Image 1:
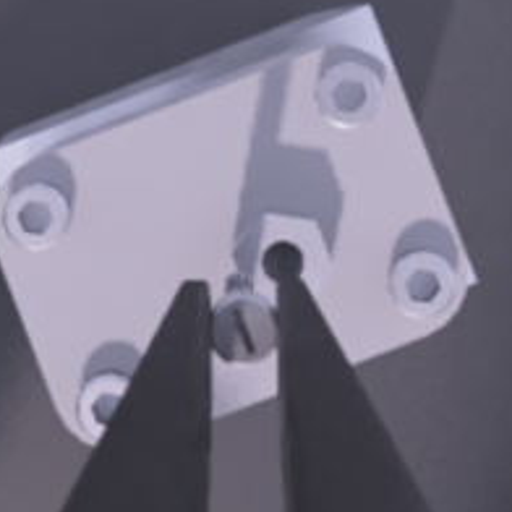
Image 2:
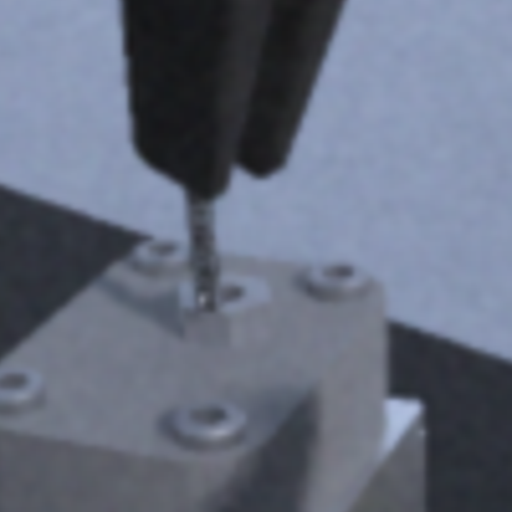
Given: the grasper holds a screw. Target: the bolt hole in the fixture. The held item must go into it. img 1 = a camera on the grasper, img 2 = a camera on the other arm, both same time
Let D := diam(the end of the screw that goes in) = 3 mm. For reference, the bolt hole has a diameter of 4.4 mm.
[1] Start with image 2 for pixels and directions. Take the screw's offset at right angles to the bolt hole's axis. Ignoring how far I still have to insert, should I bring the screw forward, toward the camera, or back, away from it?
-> I should bring it back.

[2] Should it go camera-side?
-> No.

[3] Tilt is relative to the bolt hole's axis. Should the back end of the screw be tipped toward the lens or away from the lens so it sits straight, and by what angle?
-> Toward the lens, 5°

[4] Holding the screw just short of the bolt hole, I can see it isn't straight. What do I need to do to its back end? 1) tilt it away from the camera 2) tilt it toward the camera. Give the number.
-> 2

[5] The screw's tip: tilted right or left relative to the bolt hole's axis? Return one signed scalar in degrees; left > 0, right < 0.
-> -3

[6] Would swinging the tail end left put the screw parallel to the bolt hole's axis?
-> no

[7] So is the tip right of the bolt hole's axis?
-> no

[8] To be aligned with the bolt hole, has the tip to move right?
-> yes
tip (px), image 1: (238, 286)
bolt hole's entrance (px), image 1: (283, 262)
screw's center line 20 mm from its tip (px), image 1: (243, 324)
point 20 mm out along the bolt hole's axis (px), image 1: (291, 317)
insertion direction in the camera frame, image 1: [-0.01, 0.02, 1.00]
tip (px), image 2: (209, 310)
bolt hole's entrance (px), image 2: (224, 292)
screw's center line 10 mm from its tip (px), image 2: (200, 216)
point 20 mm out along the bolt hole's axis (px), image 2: (215, 110)
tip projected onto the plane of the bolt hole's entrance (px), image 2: (209, 313)
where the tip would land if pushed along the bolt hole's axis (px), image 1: (238, 285)

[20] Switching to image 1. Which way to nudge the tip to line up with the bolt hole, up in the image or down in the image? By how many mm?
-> up, 2 mm

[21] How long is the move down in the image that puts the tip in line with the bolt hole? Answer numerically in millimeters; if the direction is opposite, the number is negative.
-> -2
